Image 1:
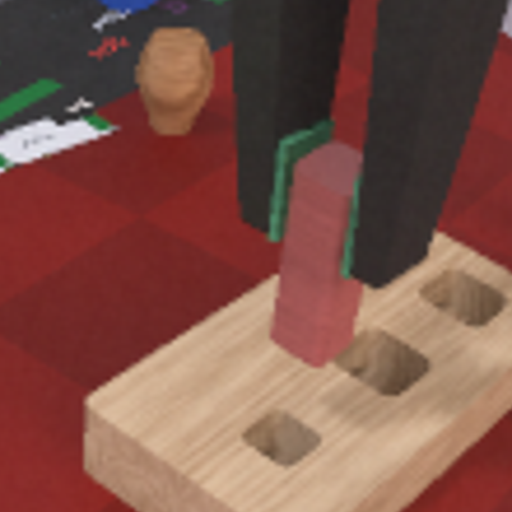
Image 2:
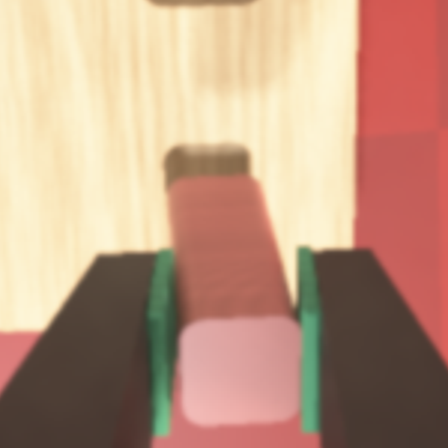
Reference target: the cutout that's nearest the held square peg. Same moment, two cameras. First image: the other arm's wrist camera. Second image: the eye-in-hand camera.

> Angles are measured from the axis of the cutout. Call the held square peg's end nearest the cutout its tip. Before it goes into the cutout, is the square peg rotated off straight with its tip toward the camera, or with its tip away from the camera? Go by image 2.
It's rotated with its tip toward the camera.
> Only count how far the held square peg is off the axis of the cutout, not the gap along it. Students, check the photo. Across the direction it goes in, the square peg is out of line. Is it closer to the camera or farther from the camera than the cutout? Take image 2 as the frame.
Closer
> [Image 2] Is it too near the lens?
Yes
